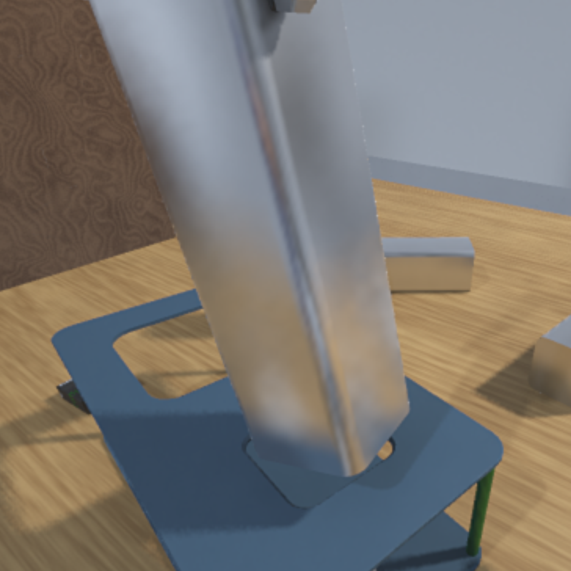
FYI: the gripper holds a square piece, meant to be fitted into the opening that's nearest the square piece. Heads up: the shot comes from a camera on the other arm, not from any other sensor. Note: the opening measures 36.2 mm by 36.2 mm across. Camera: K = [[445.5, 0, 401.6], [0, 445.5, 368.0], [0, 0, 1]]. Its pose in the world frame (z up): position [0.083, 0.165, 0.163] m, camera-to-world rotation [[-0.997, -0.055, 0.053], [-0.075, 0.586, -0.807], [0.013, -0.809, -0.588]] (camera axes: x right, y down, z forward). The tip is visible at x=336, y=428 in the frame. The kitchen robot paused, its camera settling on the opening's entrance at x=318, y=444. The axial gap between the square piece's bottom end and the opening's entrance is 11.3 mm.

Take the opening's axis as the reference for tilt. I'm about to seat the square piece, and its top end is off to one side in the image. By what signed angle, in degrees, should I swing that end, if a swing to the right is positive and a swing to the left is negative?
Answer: 7.1°

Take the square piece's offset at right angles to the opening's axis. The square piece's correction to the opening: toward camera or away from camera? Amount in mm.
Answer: Away from camera, 6.1 mm.

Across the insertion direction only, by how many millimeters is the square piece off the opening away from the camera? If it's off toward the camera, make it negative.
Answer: -6.1 mm

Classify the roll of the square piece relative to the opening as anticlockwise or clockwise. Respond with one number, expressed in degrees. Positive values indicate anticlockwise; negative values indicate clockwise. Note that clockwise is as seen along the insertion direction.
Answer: 21.9

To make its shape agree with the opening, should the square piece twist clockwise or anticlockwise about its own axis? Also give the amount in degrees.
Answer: 21.9° clockwise

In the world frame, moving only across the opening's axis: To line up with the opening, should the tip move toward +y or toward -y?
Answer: -y

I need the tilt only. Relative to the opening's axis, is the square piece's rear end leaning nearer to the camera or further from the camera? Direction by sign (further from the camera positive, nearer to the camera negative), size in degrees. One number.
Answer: 11.0

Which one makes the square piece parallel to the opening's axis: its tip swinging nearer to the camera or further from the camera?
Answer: further

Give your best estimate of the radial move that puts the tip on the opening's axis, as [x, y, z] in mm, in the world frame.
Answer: [7.2, -4.2, 0.0]

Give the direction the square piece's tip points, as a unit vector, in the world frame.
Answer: [-0.17, 0.14, -0.97]
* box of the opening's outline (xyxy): [238, 392, 400, 513]
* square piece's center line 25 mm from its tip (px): x=316, y=351
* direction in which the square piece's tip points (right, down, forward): [0.15, 0.88, 0.45]
